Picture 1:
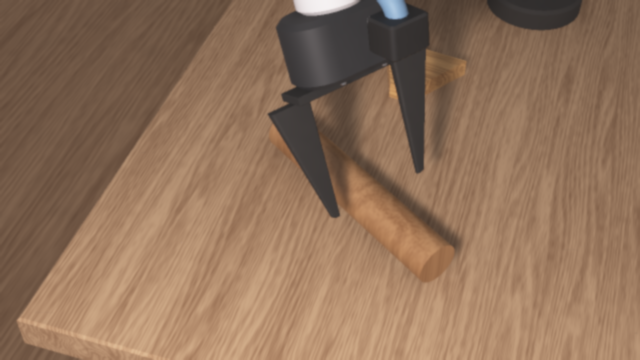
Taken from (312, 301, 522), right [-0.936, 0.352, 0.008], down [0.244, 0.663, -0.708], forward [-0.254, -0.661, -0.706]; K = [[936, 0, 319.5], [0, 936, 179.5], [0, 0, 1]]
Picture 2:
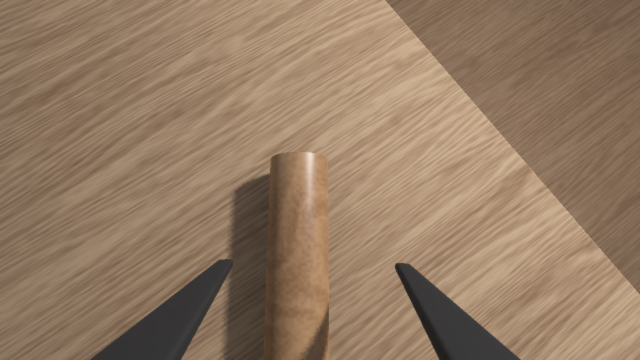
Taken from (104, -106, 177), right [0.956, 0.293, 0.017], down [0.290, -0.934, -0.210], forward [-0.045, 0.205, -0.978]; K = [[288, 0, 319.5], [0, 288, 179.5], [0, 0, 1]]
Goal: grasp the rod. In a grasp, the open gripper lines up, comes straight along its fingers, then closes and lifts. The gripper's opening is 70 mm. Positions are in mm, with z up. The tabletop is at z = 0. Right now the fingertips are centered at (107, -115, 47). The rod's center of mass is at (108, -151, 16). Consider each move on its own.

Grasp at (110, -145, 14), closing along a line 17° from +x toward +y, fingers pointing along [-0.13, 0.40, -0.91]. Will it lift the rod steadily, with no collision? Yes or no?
Yes

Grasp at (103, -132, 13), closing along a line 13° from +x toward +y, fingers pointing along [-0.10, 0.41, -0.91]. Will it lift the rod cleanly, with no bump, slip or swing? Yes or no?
Yes

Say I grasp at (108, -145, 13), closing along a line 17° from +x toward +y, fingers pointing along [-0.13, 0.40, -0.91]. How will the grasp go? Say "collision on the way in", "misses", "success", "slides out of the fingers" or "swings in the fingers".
success

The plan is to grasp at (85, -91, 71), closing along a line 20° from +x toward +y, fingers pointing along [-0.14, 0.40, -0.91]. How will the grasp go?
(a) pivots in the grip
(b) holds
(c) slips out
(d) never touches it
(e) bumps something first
d

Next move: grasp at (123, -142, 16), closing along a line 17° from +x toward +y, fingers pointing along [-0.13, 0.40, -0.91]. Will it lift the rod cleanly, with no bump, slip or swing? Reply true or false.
true

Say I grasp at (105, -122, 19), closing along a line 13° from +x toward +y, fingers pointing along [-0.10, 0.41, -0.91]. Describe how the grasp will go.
It's held firmly, and lifts cleanly.

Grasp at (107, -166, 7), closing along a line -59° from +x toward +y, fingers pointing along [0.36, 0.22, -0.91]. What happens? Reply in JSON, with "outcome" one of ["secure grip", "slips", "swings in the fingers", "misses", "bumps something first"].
{"outcome": "bumps something first"}

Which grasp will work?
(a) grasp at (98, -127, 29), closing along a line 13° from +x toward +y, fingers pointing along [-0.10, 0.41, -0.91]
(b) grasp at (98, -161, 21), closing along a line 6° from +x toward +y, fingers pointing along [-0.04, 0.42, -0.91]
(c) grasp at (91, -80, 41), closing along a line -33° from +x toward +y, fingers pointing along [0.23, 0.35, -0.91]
(b)
